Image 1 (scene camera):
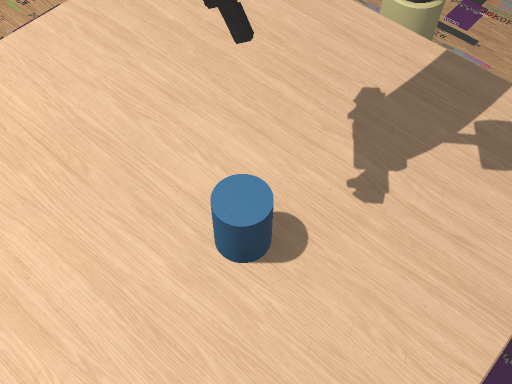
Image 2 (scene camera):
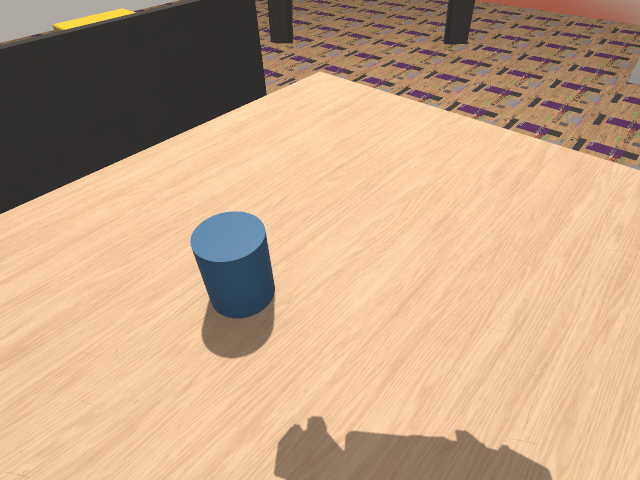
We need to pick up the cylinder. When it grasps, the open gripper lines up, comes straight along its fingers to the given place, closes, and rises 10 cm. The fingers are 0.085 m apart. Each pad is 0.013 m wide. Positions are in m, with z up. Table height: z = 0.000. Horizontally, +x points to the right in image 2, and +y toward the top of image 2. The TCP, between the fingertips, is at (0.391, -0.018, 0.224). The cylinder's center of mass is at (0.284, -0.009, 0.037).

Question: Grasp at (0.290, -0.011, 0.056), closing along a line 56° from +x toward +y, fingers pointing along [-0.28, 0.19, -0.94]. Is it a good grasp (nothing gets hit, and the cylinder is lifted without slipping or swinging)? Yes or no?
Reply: Yes
